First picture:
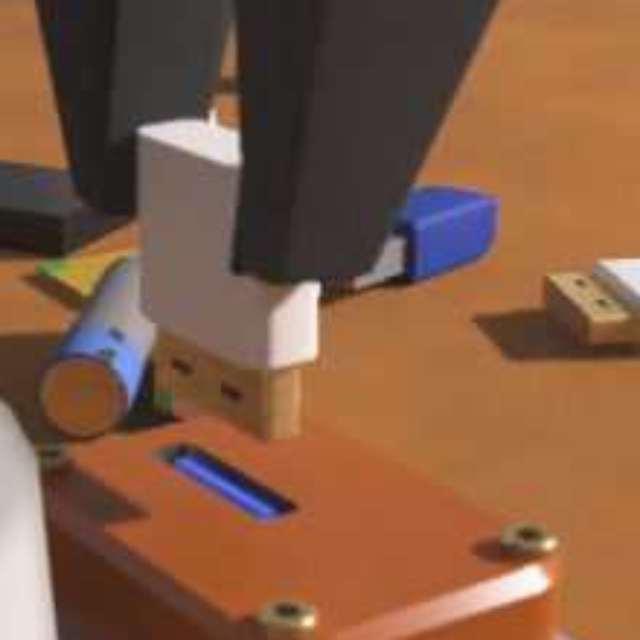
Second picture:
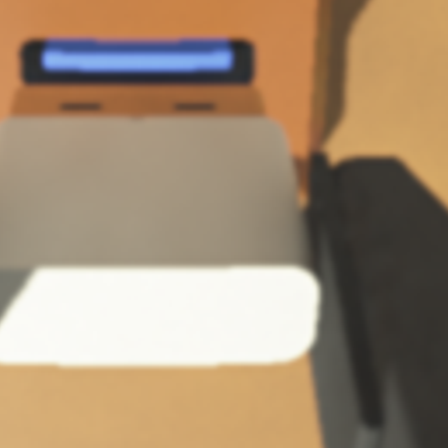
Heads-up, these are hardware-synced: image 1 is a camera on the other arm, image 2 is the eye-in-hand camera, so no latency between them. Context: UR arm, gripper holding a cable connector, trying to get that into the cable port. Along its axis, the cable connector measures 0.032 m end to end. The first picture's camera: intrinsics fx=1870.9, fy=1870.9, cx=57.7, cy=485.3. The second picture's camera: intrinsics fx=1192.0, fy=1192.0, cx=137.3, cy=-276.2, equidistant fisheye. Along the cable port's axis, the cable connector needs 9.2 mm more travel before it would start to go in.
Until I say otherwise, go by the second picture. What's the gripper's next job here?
It's lined up and straight, so slide it straight in.
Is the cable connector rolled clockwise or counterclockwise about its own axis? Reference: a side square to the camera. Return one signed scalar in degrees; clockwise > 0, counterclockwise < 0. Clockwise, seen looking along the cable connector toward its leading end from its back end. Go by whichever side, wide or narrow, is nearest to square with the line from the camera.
0.0
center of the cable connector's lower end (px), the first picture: [224, 408]
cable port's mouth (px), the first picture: [223, 479]
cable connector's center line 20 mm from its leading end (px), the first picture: [225, 248]
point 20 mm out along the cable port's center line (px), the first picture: [224, 324]
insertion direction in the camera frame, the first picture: [0.03, 0.91, 0.41]
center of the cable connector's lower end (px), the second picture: [137, 109]
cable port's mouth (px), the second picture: [137, 65]
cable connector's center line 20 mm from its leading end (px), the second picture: [137, 226]
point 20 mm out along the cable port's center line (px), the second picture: [137, 167]
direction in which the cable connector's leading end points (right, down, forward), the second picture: [0.00, -0.19, 0.98]
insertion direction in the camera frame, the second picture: [0.00, -0.20, 0.98]
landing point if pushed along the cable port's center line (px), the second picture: [137, 65]
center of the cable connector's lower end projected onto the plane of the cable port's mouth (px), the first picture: [224, 478]
